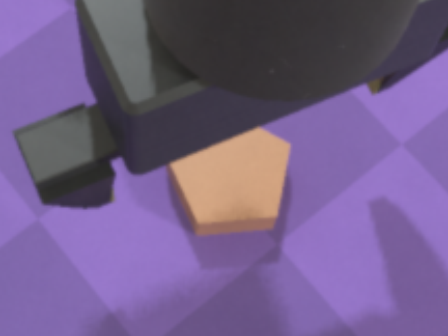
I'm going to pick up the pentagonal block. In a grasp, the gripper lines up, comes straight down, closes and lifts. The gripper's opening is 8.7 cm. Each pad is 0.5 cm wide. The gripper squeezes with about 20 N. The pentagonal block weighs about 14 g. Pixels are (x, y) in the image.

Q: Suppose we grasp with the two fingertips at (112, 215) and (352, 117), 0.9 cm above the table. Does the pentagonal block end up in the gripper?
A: Yes
